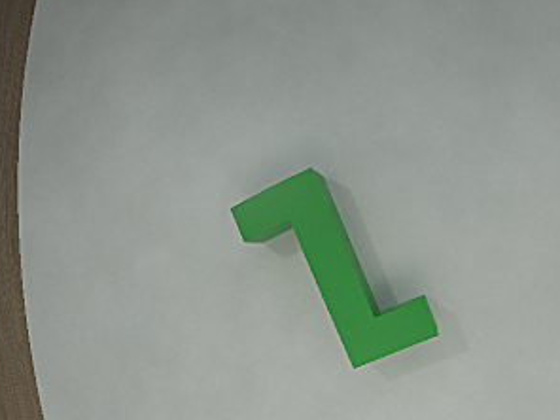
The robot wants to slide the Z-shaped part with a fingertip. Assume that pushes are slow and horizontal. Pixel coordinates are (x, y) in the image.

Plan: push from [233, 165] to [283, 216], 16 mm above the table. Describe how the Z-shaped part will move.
It slides along with almost no turn.
